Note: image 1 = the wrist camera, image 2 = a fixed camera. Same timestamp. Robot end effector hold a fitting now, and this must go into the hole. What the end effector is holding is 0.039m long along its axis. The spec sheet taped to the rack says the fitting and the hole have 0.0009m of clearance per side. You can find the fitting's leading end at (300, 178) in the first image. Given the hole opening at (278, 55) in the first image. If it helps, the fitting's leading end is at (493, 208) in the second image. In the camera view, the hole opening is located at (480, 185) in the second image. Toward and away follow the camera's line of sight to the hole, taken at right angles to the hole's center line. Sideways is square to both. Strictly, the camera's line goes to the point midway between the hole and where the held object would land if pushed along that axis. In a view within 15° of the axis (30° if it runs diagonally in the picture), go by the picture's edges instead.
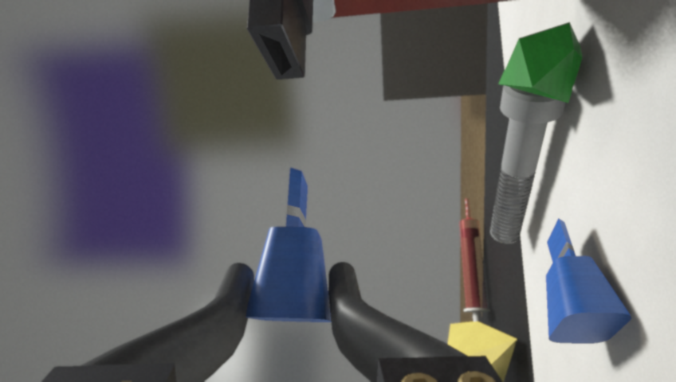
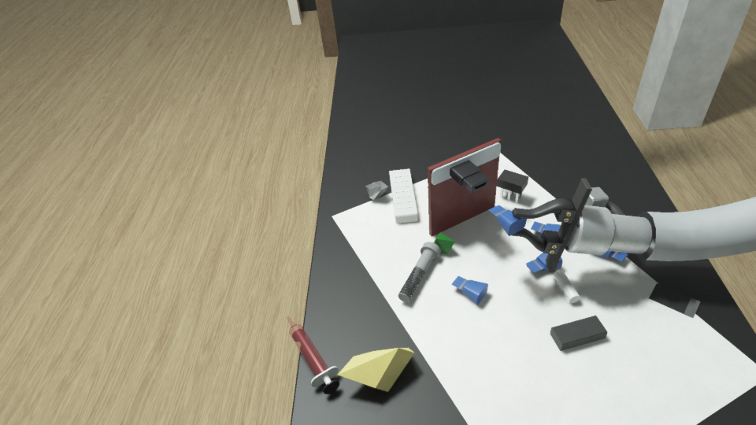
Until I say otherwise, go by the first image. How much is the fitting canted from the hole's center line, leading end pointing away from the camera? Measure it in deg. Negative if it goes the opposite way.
4
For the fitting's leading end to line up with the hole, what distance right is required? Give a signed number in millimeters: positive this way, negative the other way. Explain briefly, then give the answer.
Leading end at (300, 178), hole at (278, 55)
Gap along the axis ≈ 35.6 mm
Pushed straight in, it lands at (304, 68)
Its miss has a component of 25.9 px right
Scale that way ≈ 3.34 px/mm
Offset = 25.9 / 3.34 = 7.8 mm
=> -7.8
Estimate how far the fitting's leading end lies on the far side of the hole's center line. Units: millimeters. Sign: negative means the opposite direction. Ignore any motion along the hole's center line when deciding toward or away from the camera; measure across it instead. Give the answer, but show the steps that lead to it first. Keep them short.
The first image: leading end at (300, 178), hole at (278, 55)
The second image: leading end at (493, 208), hole at (480, 185)
Let g be the gap along the axis, d the offset away from the first image's camera, and s the offset to the right in the first image
s ≈ 7.8 mm
In the first image it looks 32.9 mm out along the axis: 0.84 g + 0.54 d - 0.02 s = 32.9
In the second image it looks 28.8 mm out along the axis: 0.81 g - 0.47 d + 0.35 s = 28.8
Solving: g = 35.6 mm, d = 5.9 mm
=> 5.9
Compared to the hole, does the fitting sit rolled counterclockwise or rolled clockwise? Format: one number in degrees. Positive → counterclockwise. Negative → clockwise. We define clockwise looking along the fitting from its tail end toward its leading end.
-5
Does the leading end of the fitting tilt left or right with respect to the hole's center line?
right
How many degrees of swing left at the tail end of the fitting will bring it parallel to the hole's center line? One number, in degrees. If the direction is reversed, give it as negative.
-2
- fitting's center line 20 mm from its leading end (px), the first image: (295, 246)
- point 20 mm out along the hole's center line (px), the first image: (275, 118)
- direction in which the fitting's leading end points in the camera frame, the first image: [0.03, -0.94, 0.33]
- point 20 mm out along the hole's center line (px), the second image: (490, 194)
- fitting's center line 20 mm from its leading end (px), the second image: (505, 217)
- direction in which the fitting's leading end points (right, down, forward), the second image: [-0.55, -0.53, 0.65]
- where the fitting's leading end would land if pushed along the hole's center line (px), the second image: (475, 191)
